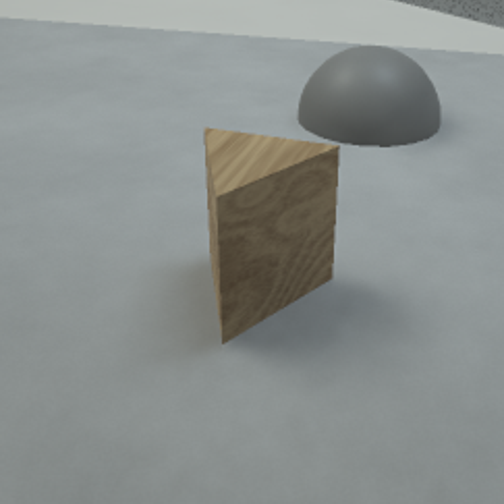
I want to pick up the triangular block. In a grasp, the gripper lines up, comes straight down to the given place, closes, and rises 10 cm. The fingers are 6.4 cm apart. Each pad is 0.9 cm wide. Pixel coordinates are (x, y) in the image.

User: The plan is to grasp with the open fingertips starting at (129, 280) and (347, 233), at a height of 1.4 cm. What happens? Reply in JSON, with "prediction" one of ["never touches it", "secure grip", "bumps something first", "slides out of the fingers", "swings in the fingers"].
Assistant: {"prediction": "secure grip"}
